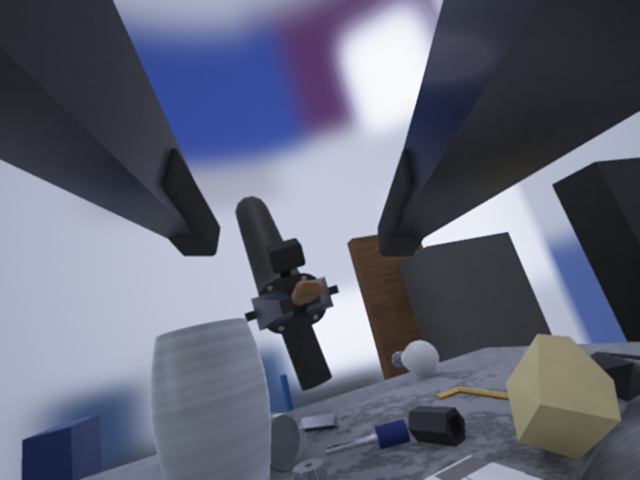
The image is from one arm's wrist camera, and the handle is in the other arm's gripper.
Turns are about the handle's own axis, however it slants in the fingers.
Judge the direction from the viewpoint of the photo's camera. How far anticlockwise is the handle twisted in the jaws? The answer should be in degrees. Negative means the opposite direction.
-16
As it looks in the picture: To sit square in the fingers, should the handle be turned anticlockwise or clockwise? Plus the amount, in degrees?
16° anticlockwise
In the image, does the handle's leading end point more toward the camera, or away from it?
toward
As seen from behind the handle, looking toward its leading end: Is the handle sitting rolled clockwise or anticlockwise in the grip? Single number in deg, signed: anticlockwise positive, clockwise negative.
16
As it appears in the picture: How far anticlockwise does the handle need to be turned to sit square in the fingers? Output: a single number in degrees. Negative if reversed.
16
